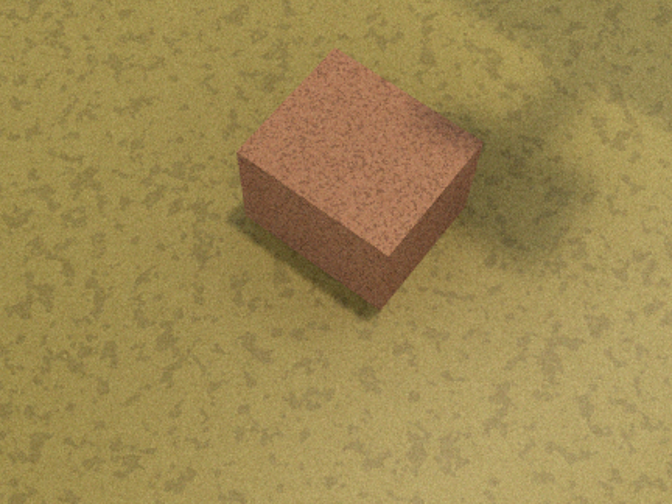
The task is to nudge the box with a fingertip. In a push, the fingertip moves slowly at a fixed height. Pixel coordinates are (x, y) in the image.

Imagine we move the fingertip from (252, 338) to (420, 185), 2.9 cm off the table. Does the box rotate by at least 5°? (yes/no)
yes
